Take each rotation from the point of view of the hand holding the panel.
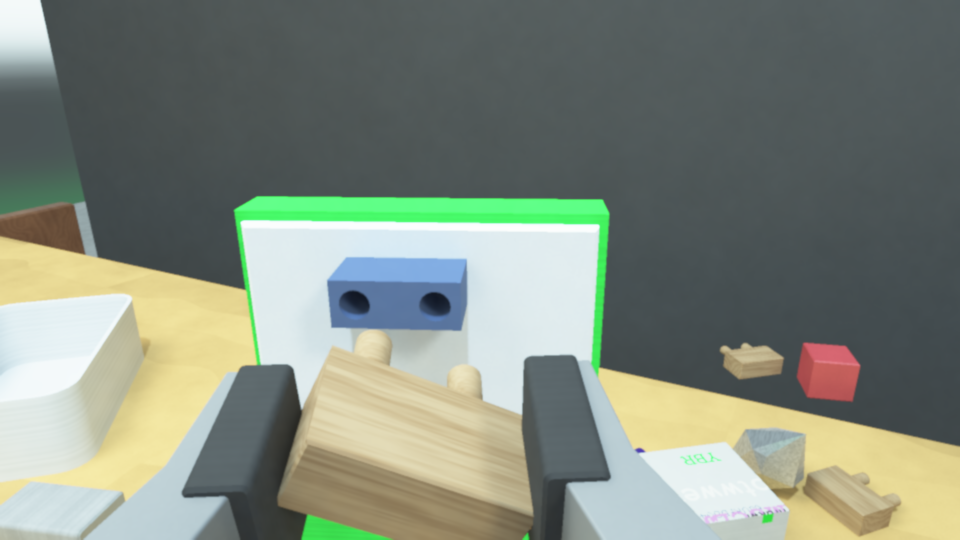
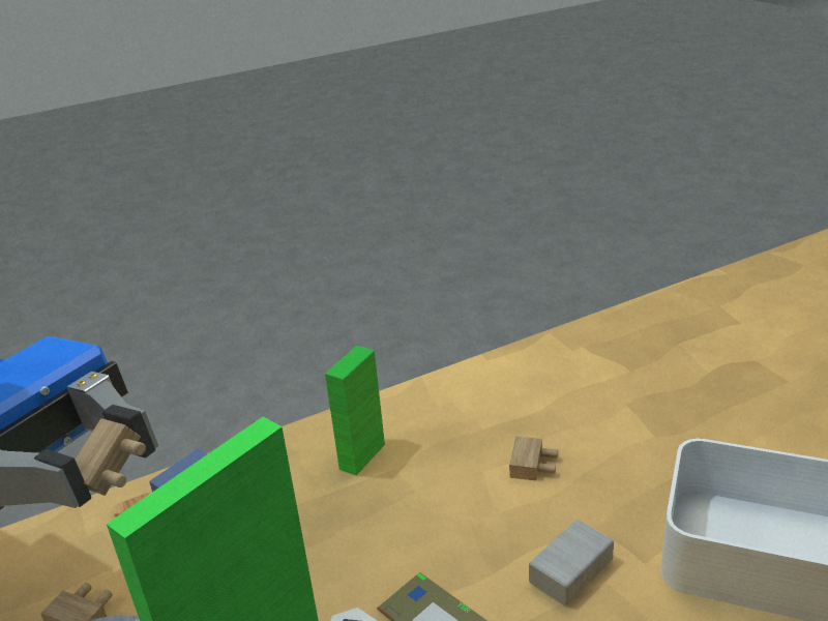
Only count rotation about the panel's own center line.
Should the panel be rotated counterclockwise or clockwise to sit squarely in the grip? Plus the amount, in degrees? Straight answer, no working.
Counterclockwise, 28 degrees
